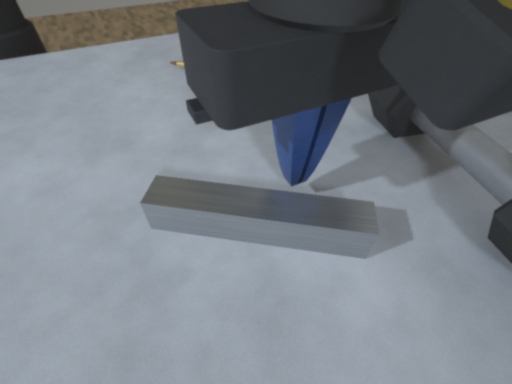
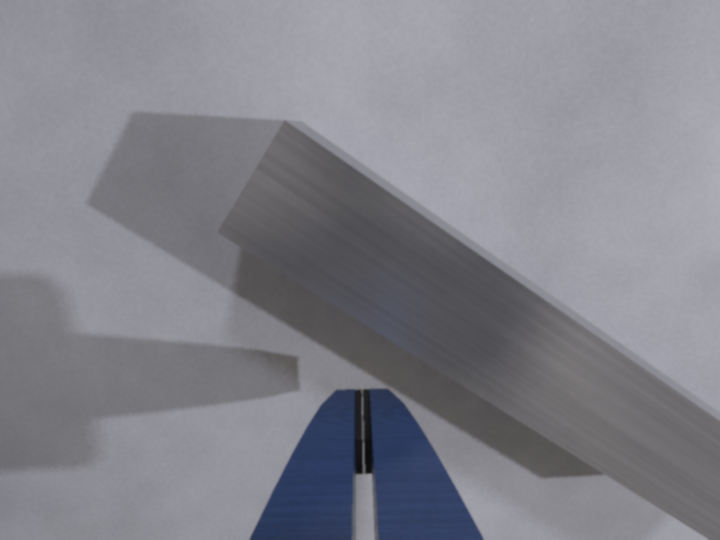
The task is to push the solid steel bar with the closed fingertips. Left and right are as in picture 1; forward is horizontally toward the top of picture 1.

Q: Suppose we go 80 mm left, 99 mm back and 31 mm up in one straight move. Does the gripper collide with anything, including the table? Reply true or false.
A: true
